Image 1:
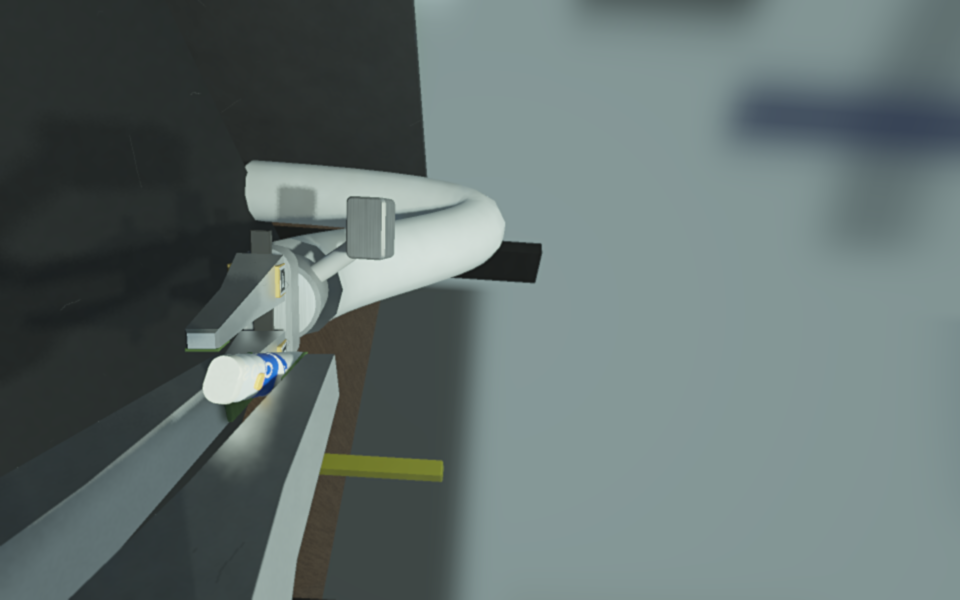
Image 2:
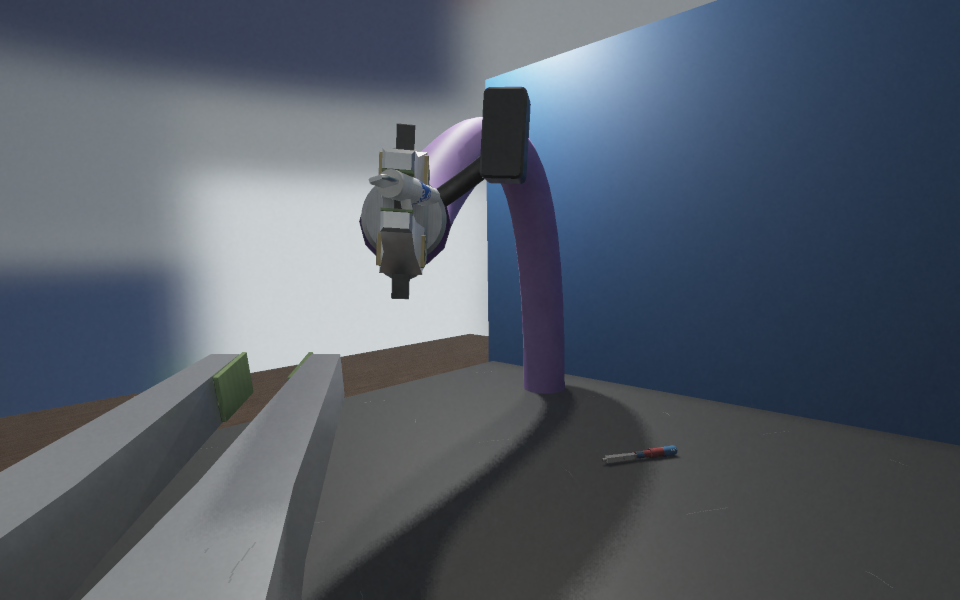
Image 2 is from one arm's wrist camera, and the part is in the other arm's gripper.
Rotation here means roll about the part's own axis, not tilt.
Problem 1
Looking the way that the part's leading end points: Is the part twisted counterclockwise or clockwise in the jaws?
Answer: Clockwise
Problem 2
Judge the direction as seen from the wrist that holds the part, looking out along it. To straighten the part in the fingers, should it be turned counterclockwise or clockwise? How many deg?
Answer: Counterclockwise, 16°
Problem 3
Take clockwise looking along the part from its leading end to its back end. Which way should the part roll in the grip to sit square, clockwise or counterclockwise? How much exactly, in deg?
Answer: Clockwise, 16°
